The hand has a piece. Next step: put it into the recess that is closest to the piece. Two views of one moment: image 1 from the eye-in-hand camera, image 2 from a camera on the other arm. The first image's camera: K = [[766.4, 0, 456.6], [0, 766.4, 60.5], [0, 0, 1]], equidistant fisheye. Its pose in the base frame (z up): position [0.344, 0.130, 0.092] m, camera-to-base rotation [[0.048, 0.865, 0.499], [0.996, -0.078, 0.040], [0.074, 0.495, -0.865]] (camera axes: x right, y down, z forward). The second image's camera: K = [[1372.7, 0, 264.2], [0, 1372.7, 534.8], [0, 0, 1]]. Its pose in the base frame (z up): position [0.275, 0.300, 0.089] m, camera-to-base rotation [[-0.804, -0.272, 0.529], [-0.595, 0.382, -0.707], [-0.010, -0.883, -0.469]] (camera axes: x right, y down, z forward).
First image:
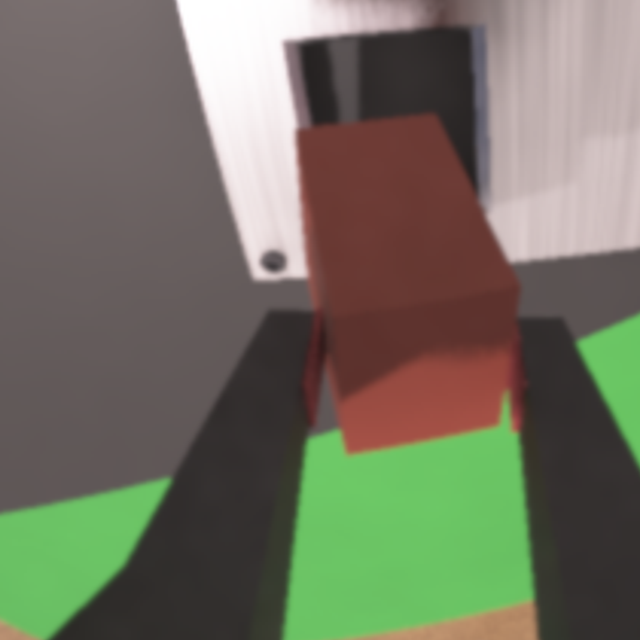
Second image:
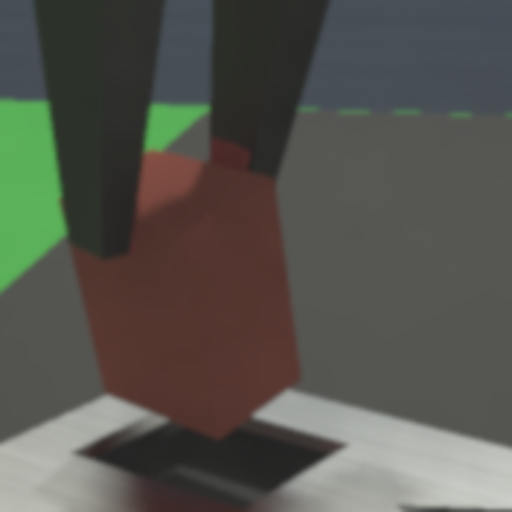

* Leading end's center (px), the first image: [367, 196]
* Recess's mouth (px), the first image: [393, 134]
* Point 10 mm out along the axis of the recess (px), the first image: [394, 170]
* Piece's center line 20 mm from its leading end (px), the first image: [393, 280]
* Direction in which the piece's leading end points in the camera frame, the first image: [-0.28, -0.46, 0.84]
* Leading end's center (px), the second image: [202, 387]
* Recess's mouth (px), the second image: [210, 448]
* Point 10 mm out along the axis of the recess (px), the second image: [209, 397]
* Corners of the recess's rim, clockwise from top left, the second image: [85, 451], [185, 402], [335, 445], [240, 502]
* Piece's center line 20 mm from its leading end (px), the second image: [184, 289]
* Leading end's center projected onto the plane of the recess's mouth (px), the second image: [203, 432]
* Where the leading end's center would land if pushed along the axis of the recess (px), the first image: [368, 162]
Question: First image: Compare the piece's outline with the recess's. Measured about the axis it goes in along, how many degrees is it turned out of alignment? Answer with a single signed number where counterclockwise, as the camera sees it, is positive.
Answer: -6 degrees
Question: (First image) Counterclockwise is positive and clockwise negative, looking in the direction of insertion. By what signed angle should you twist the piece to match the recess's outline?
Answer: +6°
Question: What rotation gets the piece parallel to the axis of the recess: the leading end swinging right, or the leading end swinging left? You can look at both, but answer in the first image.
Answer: Right
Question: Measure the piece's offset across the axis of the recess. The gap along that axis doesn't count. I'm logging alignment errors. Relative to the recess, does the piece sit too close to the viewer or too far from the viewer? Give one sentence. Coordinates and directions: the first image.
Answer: It sits too far from the viewer.
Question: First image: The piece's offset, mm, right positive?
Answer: -4.4 mm
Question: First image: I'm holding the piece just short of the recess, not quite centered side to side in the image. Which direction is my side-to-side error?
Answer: Leftward.
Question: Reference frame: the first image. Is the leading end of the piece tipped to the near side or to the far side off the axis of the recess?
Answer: Far side
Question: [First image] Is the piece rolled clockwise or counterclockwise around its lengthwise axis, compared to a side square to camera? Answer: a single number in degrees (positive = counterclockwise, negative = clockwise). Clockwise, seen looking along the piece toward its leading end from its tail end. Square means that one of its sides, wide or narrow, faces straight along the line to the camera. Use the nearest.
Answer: -12
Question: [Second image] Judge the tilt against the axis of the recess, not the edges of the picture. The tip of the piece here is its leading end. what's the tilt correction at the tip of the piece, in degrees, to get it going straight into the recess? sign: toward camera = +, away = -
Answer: +10°
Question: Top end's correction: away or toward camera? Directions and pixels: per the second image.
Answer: away
